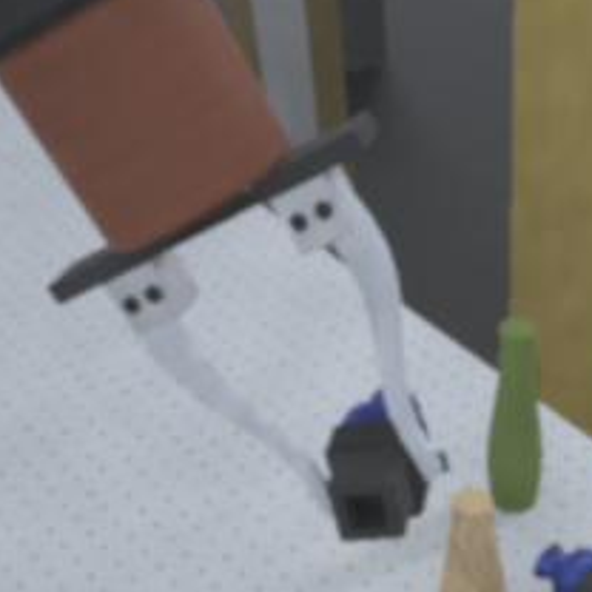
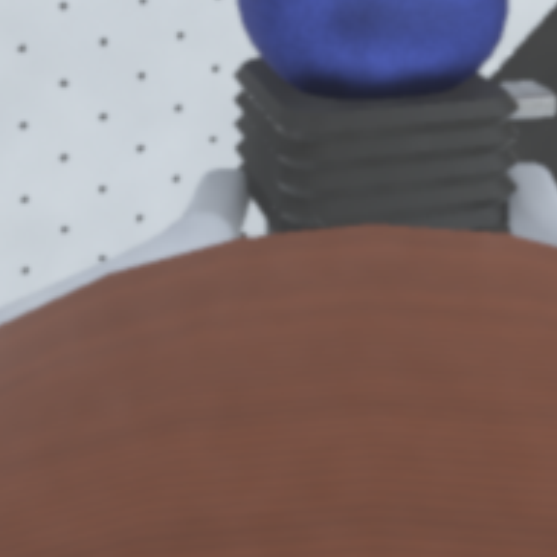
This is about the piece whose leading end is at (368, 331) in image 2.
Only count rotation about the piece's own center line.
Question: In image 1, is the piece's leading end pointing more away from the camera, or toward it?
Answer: Toward
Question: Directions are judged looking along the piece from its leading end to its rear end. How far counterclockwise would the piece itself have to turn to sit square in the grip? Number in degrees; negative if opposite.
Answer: 18
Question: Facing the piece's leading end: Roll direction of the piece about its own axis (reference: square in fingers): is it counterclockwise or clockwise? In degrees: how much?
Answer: Clockwise, 18 degrees
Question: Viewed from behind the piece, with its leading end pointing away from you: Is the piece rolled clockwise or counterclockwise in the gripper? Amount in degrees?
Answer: Counterclockwise, 18 degrees
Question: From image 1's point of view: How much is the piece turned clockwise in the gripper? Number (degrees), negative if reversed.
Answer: 18
